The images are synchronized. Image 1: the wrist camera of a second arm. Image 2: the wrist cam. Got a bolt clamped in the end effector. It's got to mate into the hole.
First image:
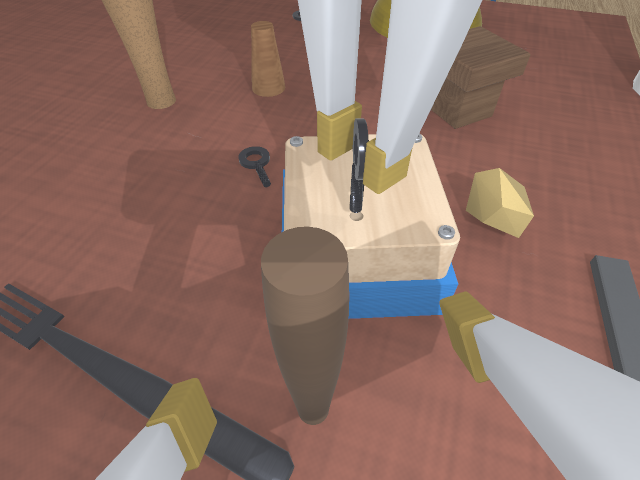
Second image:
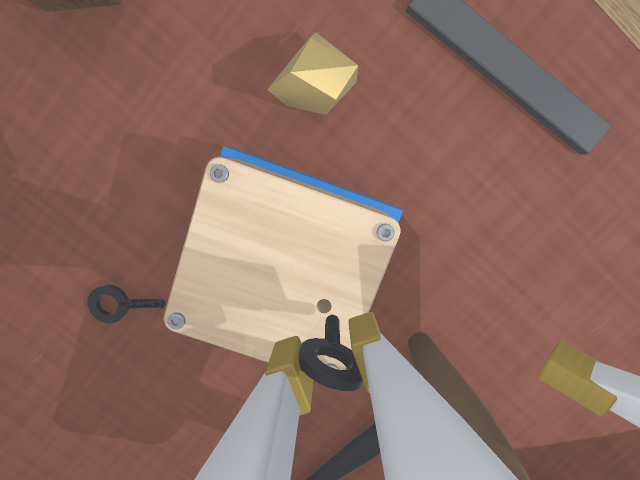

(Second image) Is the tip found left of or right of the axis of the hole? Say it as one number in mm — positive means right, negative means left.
+3.2
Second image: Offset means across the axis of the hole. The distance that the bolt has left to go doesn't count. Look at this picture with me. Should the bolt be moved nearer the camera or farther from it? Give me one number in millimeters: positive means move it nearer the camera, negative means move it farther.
+2.3 mm
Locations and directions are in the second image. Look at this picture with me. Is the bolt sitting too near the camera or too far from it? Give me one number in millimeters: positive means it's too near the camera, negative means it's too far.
-2.3 mm
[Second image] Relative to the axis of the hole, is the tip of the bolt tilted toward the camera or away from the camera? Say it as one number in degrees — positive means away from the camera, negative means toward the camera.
0
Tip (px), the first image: (355, 208)
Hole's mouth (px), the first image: (356, 215)
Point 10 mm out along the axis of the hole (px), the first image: (358, 198)
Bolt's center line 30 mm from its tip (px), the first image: (360, 144)
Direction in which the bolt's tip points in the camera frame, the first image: [0.01, 0.65, 0.76]
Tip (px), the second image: (332, 320)
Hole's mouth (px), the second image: (324, 306)
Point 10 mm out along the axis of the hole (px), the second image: (323, 316)
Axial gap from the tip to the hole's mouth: 7.9 mm
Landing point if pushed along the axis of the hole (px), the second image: (332, 312)
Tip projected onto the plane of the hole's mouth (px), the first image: (354, 222)
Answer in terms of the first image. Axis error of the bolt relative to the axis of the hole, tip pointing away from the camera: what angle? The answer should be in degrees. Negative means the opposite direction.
0
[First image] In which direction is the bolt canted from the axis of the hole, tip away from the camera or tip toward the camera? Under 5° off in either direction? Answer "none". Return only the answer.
none
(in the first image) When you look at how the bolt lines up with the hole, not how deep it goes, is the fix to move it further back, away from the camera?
Yes
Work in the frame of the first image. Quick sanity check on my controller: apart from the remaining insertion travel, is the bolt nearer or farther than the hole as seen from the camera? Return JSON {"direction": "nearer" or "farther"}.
{"direction": "nearer"}
